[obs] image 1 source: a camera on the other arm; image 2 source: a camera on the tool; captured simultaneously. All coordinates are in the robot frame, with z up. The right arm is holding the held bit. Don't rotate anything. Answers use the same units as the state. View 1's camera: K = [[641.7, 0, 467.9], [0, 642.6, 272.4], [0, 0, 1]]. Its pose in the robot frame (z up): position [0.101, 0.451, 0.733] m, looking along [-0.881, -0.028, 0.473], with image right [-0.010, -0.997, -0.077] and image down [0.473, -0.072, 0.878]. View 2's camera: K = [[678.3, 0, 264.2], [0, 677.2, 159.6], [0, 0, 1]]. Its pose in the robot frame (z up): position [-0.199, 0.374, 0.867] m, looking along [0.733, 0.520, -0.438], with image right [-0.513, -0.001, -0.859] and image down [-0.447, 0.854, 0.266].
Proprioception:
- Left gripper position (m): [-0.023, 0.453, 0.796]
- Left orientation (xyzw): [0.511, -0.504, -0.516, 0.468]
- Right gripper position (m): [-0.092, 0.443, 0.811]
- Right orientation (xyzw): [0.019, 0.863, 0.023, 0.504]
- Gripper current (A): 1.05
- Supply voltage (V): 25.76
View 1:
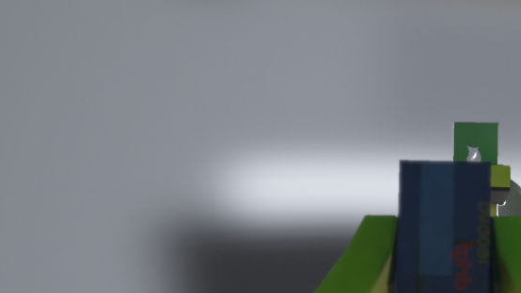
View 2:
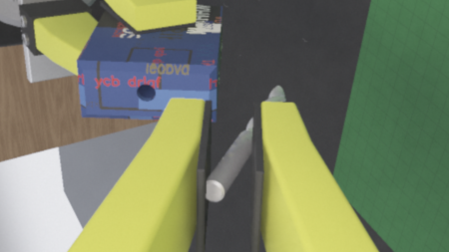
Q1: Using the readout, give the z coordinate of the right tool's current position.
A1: 0.811 m
